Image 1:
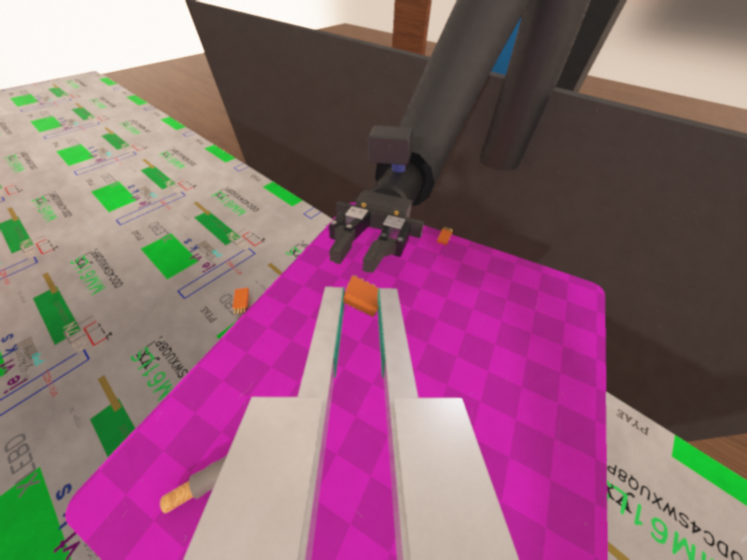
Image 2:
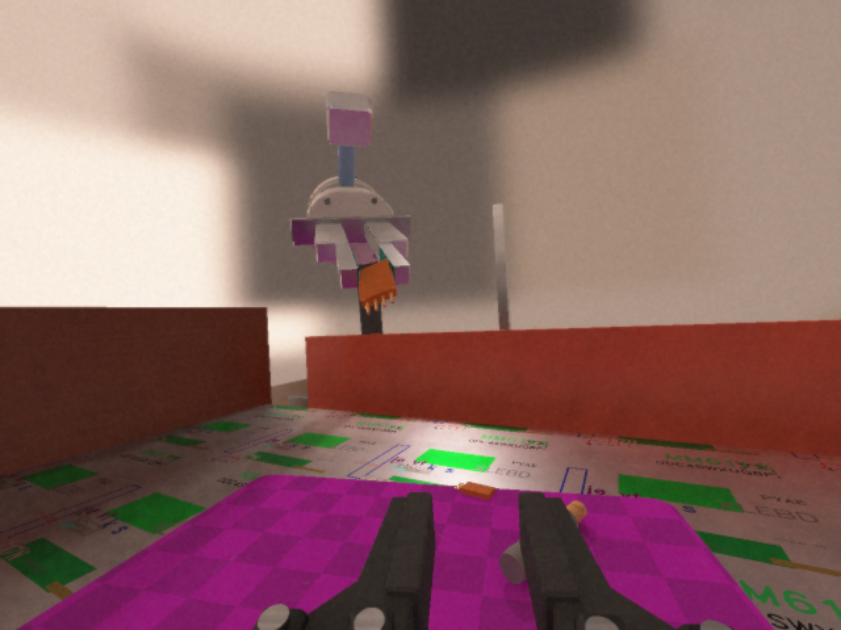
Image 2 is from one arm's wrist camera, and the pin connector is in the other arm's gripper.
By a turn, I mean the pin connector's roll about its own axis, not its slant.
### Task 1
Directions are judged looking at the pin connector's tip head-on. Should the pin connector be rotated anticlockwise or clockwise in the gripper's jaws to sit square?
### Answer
clockwise
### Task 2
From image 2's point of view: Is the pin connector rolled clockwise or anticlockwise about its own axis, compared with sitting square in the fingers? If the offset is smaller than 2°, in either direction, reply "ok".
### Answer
anticlockwise
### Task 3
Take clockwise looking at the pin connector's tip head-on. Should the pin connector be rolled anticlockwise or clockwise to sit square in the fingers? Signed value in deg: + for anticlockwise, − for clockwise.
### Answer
-25
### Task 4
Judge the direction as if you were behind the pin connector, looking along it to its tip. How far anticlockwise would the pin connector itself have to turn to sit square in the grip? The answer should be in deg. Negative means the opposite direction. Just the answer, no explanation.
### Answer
25
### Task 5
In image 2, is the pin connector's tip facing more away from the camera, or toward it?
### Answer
toward
